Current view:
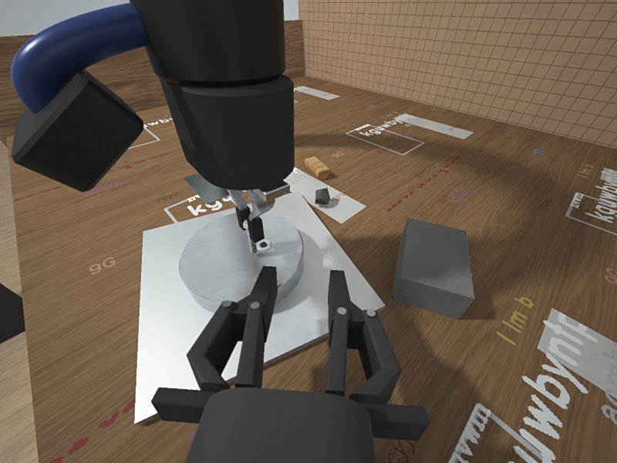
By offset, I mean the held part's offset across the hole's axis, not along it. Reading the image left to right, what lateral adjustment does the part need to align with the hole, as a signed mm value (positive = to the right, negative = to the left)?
+10.0 mm

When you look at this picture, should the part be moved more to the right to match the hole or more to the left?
right

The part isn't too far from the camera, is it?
No, it isn't.

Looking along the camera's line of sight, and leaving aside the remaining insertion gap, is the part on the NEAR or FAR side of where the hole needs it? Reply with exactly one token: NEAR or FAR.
NEAR
